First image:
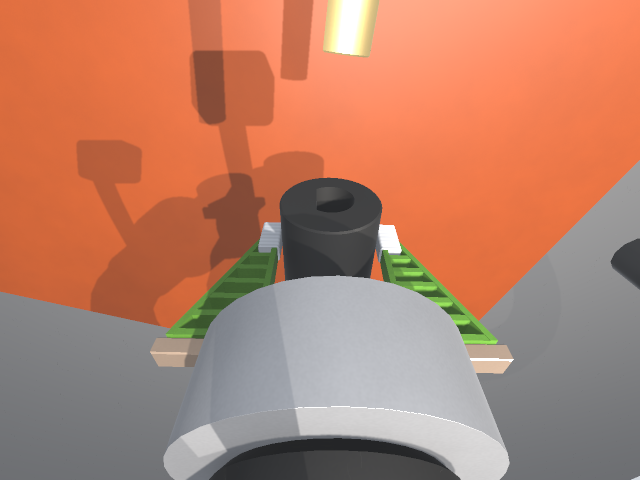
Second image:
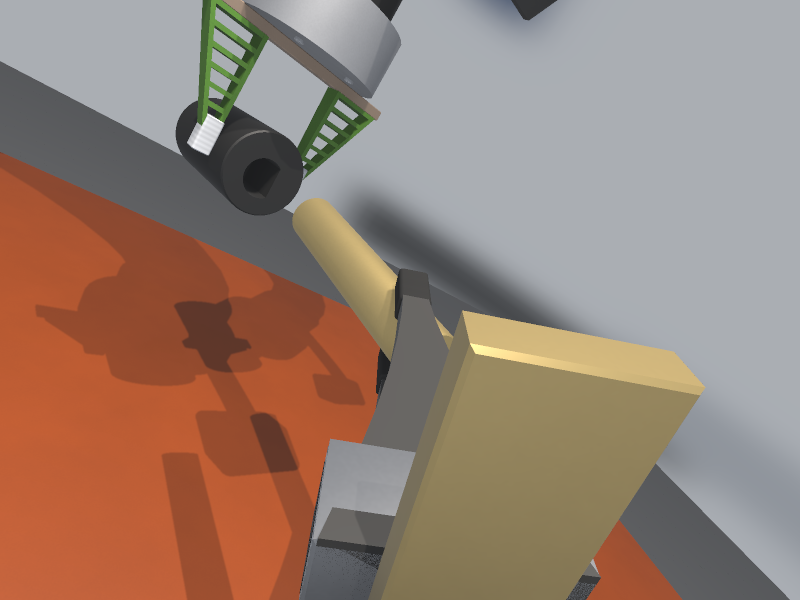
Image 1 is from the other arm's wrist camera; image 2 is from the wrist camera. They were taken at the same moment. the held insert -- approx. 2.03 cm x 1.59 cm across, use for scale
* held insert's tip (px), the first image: (339, 53)
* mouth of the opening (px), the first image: (330, 199)
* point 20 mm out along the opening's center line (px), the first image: (332, 157)
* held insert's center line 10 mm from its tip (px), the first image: (344, 17)
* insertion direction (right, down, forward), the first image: [-0.02, 0.77, 0.64]
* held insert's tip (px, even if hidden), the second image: (313, 218)
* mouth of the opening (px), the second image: (262, 178)
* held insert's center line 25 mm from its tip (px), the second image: (334, 244)
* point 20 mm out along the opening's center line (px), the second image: (279, 191)
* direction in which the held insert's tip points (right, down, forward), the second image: [-0.47, -0.54, 0.69]
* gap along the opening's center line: 57.5 mm
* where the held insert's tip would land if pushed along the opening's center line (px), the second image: (261, 178)
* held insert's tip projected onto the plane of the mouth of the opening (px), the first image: (332, 199)
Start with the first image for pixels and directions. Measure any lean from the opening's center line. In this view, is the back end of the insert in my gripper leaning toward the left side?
No
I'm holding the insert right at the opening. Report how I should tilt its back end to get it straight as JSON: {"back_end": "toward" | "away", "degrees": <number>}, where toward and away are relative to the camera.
{"back_end": "toward", "degrees": 6.2}
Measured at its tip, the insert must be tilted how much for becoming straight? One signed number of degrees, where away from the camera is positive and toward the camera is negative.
+6.2°
